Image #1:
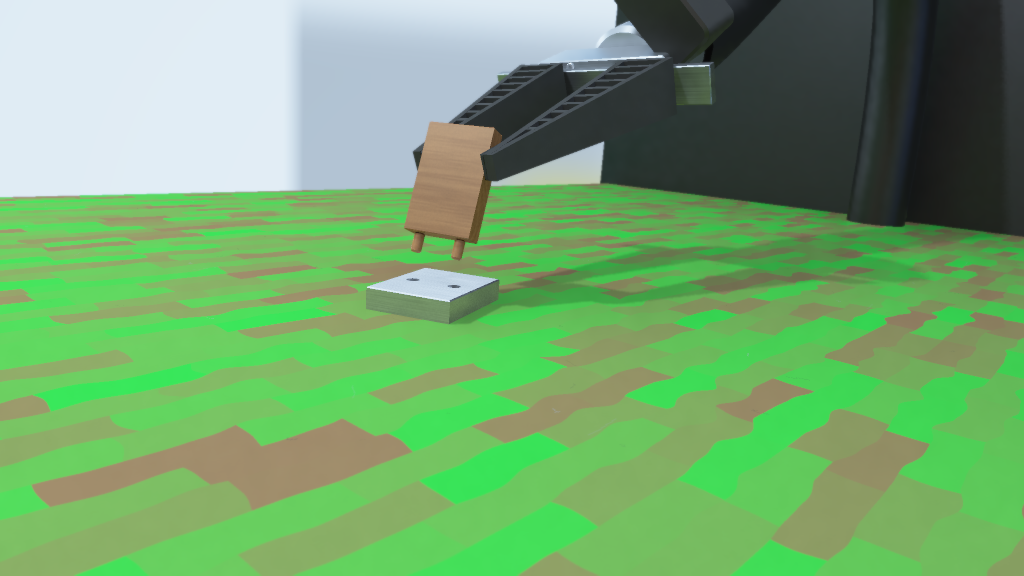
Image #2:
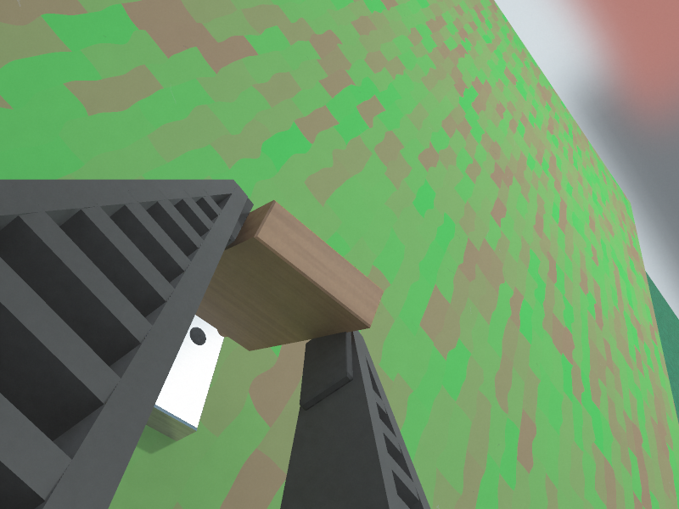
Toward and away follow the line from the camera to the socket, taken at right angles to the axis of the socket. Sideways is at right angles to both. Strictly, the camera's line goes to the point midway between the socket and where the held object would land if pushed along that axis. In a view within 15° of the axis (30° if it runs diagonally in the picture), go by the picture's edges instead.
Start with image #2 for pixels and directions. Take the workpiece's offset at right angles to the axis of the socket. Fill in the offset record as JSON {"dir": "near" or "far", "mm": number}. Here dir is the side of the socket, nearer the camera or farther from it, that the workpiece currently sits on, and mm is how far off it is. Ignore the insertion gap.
{"dir": "near", "mm": 2}
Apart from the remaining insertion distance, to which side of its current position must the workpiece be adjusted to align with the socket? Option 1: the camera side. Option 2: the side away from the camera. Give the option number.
2
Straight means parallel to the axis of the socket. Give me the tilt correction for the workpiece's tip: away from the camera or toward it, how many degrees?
Toward the camera, 18.8°
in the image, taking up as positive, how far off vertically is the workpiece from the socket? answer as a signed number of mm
-2 mm
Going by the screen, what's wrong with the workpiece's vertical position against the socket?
It's low
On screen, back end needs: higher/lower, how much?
Higher, 7.3°
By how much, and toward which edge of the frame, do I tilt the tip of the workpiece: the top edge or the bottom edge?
7.3° toward the bottom edge
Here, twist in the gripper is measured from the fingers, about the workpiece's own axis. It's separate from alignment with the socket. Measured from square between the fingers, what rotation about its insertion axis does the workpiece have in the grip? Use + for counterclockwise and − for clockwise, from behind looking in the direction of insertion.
14.6°
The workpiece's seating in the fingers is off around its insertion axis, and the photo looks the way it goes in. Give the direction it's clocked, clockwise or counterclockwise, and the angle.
counterclockwise, 14.6°
